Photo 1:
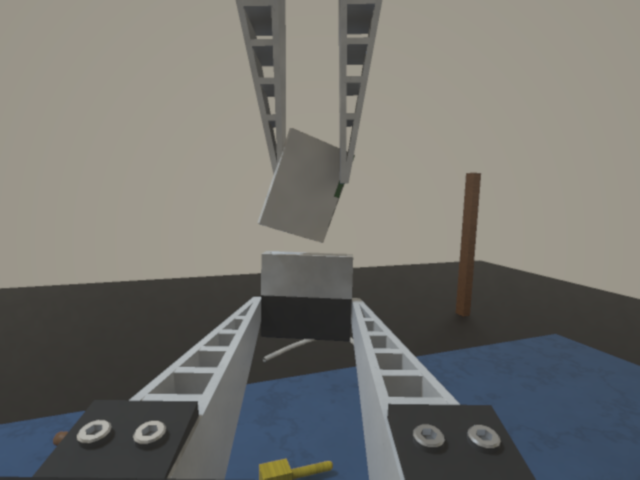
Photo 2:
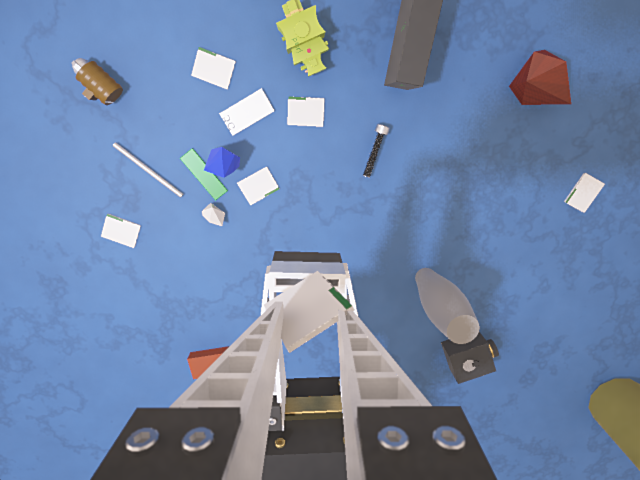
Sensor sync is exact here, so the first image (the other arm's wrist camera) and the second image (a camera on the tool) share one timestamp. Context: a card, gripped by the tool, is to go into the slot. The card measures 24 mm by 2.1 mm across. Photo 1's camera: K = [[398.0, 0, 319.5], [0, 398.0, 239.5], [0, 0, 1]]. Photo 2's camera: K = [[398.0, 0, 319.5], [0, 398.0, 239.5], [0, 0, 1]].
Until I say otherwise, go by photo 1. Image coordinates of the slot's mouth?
(308, 253)
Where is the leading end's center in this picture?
(291, 233)
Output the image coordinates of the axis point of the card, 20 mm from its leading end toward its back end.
(311, 176)
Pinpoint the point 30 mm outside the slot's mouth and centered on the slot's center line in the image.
(310, 163)
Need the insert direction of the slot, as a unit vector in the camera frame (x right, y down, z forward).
[-0.03, 0.99, 0.10]
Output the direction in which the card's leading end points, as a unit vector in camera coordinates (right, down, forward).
[-0.34, 0.93, 0.11]
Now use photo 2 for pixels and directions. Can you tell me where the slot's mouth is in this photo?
(307, 283)
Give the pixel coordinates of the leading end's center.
(291, 289)
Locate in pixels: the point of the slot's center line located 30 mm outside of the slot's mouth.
(307, 318)
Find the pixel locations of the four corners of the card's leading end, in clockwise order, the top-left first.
(263, 304), (317, 270), (319, 274), (265, 308)
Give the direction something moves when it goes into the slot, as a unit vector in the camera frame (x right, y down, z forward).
[-0.04, -0.27, 0.96]
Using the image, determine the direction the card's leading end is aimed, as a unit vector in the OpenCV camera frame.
[-0.35, -0.27, 0.90]
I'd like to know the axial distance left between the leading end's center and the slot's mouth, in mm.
6.6
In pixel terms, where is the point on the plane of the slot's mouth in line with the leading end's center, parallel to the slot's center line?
(292, 282)
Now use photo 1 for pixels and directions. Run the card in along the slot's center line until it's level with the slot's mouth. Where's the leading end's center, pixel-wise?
(290, 253)
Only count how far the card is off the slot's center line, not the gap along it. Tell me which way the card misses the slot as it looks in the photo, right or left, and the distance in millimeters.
Left, 5.8 millimeters
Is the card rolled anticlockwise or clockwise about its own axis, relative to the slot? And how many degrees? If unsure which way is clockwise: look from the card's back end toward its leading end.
29 degrees anticlockwise
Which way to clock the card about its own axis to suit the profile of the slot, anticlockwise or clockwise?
Clockwise
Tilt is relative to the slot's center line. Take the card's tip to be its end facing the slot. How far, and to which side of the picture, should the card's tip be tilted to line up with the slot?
18° to the right
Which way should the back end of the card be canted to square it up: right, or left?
It should be canted left.
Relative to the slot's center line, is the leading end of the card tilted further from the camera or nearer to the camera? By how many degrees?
2 degrees further
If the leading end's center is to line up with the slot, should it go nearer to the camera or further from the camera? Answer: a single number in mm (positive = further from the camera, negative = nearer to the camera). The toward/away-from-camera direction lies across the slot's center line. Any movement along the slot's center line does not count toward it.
-0.6
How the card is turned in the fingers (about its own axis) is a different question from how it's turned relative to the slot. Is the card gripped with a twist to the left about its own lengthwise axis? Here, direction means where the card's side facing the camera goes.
No
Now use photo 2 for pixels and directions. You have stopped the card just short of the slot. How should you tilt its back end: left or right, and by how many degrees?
Left, 18°
